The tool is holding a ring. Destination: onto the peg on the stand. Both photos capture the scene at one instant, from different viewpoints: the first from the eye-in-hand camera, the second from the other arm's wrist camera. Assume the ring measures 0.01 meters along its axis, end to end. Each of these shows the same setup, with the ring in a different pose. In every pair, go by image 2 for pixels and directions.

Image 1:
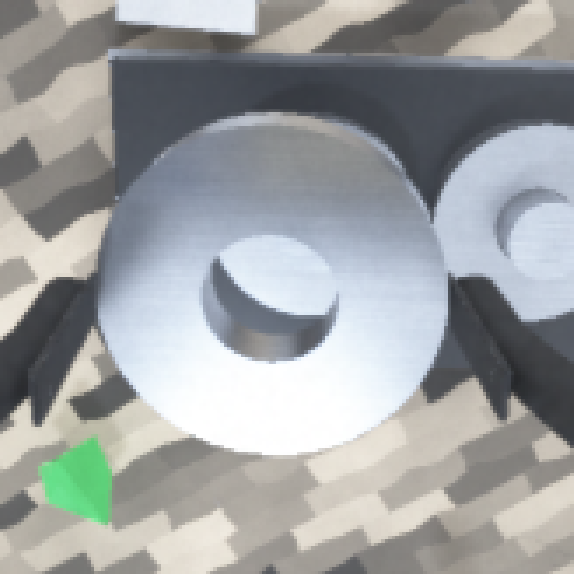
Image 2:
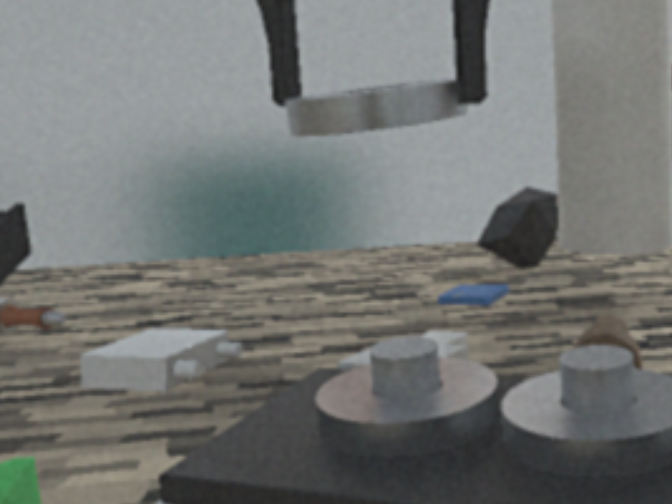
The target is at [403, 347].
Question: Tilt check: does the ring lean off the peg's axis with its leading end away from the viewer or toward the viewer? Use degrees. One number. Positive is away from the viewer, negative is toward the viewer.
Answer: -1.1

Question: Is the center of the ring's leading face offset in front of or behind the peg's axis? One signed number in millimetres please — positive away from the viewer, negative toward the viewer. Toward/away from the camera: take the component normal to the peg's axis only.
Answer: 15.2
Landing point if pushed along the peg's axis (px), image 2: [398, 331]
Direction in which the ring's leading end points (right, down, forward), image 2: [0.12, 0.98, 0.14]
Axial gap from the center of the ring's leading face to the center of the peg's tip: 60.9 mm

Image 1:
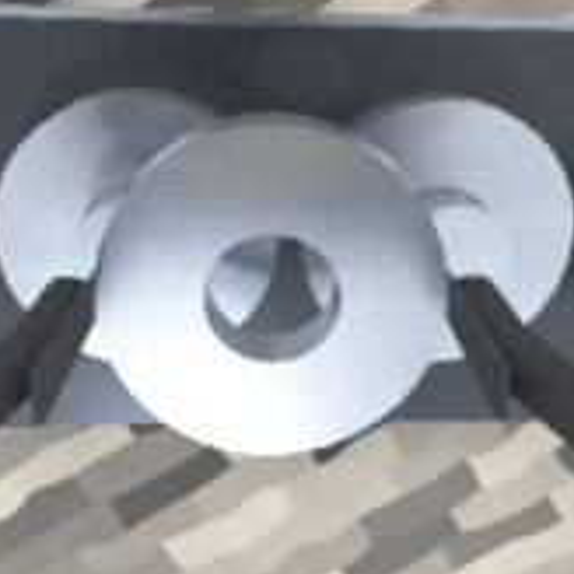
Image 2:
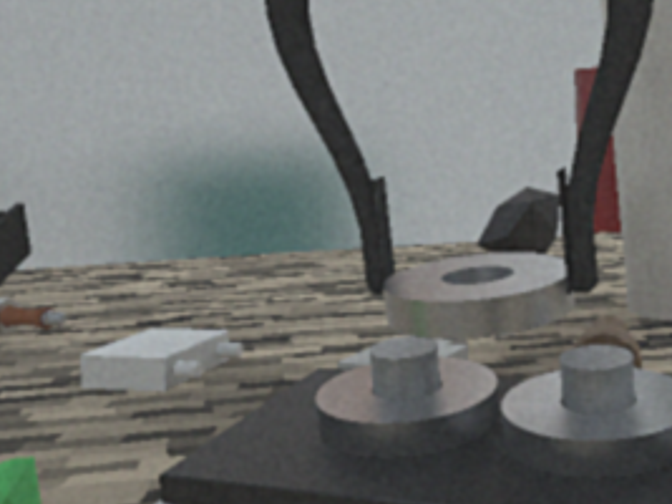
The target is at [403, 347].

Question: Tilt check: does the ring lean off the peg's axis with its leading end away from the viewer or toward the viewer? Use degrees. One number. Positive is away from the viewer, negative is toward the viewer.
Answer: -0.7

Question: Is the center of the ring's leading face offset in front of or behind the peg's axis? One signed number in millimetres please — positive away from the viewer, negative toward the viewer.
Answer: -8.7
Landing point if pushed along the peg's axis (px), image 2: [483, 350]
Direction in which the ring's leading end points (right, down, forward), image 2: [0.10, 0.99, 0.14]
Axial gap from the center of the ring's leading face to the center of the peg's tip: 11.0 mm

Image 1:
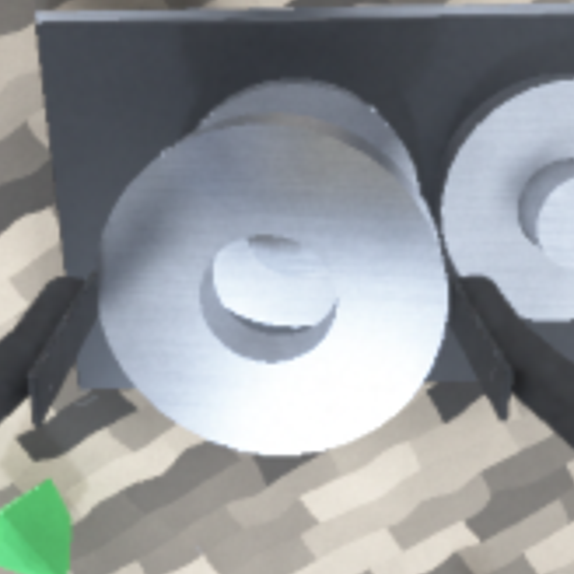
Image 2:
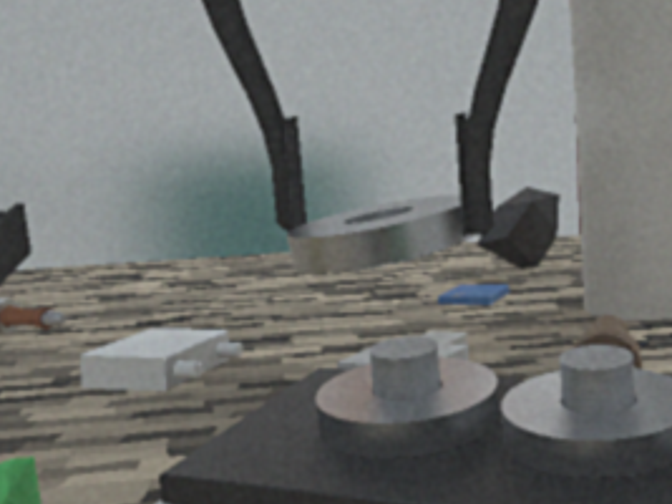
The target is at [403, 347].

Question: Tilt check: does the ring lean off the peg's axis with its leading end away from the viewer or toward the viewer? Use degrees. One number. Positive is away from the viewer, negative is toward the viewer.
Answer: -3.2

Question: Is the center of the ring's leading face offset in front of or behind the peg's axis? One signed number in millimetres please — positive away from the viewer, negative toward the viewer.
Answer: 2.4
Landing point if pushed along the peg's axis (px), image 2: [393, 345]
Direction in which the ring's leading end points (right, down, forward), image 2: [0.18, 0.98, 0.11]
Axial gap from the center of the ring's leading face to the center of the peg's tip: 27.3 mm

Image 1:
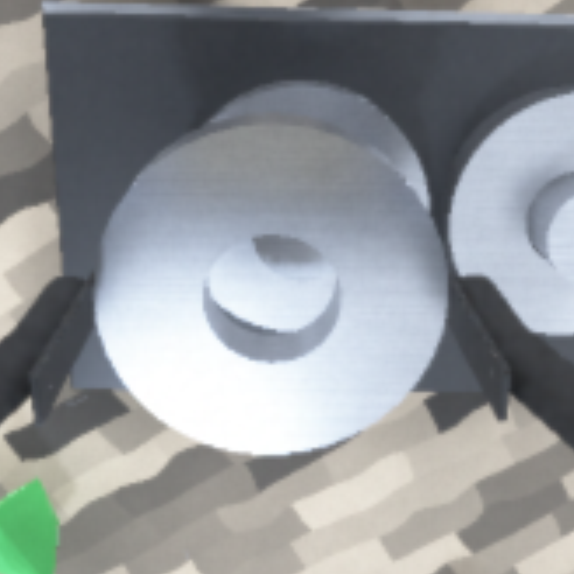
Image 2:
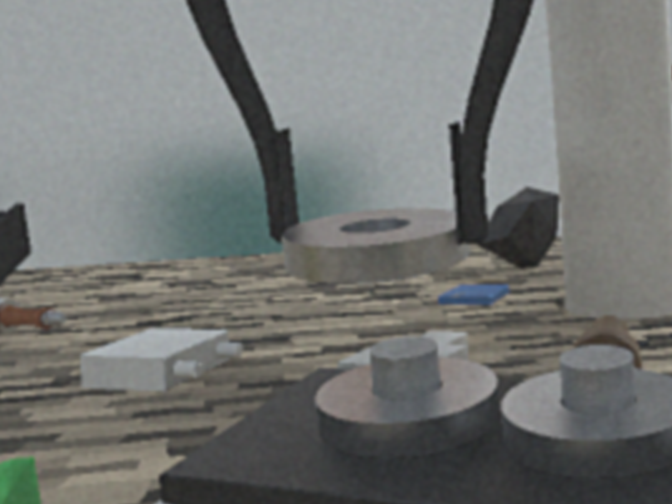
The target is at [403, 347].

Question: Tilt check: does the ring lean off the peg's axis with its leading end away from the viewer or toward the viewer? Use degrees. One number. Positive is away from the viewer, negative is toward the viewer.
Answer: 0.0

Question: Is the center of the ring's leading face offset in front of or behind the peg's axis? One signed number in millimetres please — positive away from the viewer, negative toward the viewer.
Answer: 3.3
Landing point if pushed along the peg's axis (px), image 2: [385, 345]
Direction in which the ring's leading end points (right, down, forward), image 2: [0.07, 0.99, 0.15]
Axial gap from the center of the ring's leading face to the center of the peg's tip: 24.4 mm

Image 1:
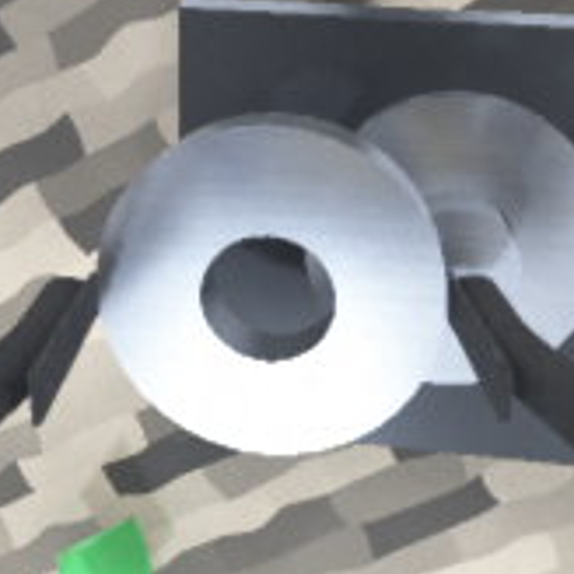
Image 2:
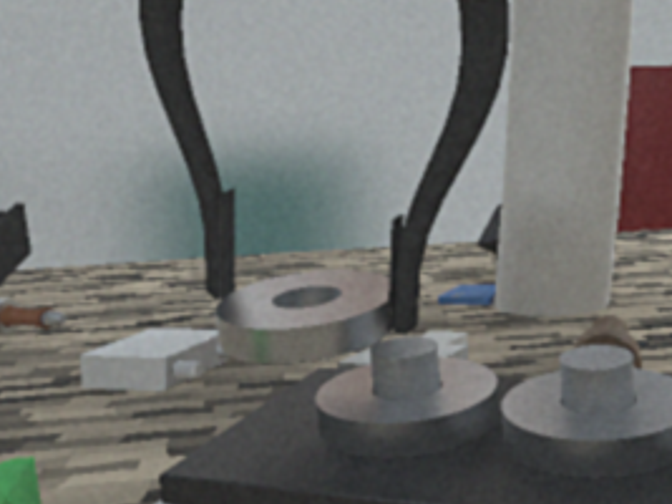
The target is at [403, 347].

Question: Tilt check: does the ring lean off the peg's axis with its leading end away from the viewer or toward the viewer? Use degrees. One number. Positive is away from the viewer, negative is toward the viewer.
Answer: 3.0

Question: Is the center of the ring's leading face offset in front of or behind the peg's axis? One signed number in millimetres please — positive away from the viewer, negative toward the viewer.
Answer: 11.6
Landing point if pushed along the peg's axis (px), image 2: [312, 345]
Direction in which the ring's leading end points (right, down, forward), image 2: [0.08, 0.98, 0.21]
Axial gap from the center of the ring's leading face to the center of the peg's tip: 4.6 mm

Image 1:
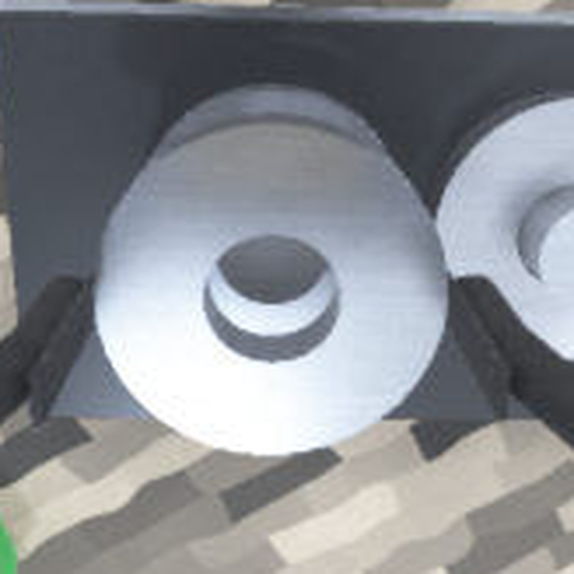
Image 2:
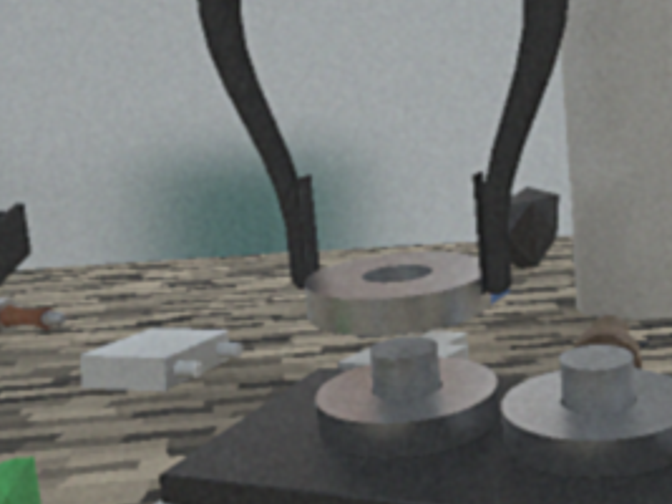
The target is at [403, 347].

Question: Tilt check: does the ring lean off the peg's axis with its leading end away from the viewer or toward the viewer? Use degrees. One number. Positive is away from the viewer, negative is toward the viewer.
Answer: 0.0

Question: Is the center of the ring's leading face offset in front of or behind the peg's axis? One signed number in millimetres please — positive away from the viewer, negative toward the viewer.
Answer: 0.0
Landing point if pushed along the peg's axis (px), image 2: [403, 347]
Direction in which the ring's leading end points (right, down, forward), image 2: [0.07, 0.99, 0.15]
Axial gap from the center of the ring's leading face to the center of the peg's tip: 11.2 mm
